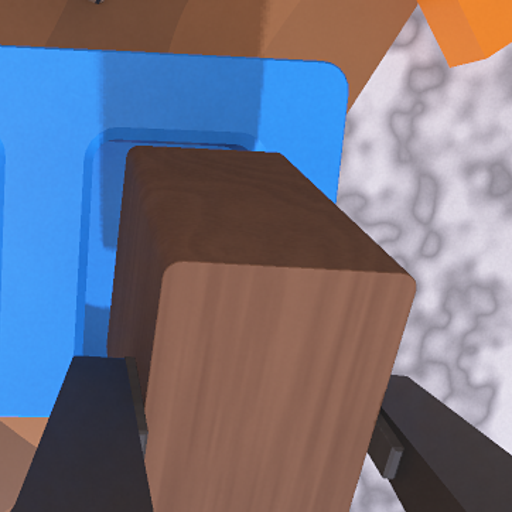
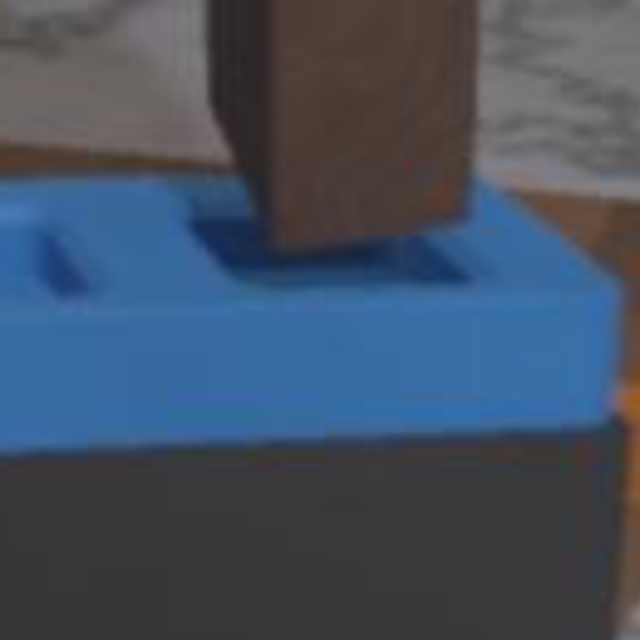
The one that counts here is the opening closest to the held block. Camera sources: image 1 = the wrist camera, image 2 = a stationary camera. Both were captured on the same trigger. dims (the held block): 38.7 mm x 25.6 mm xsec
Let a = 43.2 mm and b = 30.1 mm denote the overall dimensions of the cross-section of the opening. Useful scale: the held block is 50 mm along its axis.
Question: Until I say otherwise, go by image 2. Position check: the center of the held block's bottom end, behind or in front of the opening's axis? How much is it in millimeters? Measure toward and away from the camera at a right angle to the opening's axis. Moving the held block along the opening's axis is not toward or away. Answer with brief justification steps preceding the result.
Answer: Image 2: leading end at (336, 159), opening at (329, 239)
Image 1: leading end at (190, 261), opening at (170, 261)
Let g be the gap along the axis, d the offset away from image 2's camera, and s the offset to the right in image 2
s ≈ 0.5 mm
In image 2 it looks 9.7 mm out along the axis: 0.97 g + 0.23 d = 9.7
In image 1 it looks -1.3 mm across the axis (down is positive): -1.0 d - 0.06 s = -1.3
Solving: g = 9.7 mm, d = 1.3 mm
So: Behind, 1.3 mm
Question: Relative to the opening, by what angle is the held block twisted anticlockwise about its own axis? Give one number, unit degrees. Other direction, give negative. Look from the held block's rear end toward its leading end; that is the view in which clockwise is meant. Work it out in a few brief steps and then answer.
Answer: Across its leading end, its midline runs from (237, 172) to (434, 146)
Matched to the opening, that would run from (237, 172) to (434, 146)
So it's rolled about 0°
So: 0
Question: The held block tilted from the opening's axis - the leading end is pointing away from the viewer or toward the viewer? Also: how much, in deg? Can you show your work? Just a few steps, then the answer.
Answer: If it were straight, the held block would be seen about 78° from end-on
It's seen about 61° from end-on
Its rear end leans 78 - 61 = 17° toward the viewer, so its leading end points away from the viewer
So: Away, 17°
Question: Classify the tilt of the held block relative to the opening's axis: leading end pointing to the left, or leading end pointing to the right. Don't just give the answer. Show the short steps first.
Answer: Leading end at (336, 159)
10 mm back along its center line: (336, 85)
If it were straight, that would be at (339, 76)
The difference has a component of 2.7 px to the left
At about 8.08 px/mm, that's 2.7 / 8.08 = 0.3 mm
Its rear end leans asin(0.3 / 10) = 2° that way, so its leading end points to the right
So: Right
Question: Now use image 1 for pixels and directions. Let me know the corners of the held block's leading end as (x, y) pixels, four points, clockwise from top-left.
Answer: (127, 144), (288, 152), (245, 363), (105, 355)
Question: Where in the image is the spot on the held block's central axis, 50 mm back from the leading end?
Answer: (257, 425)
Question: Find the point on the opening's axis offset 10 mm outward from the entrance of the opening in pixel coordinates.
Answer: (185, 267)
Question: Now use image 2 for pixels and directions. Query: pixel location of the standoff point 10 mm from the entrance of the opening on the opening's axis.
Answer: (332, 158)
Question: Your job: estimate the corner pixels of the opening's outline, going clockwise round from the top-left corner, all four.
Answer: (177, 203), (398, 197), (492, 279), (252, 286)
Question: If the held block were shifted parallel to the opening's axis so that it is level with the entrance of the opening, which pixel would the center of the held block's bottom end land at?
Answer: (333, 237)
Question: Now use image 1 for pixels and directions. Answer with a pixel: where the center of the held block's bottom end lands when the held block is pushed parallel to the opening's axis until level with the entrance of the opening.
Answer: (174, 255)
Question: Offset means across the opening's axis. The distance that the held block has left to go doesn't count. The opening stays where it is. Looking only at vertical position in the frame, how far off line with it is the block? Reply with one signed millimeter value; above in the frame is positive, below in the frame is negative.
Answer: +1.3 mm
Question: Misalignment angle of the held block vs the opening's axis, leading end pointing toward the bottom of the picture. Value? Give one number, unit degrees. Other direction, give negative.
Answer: -17
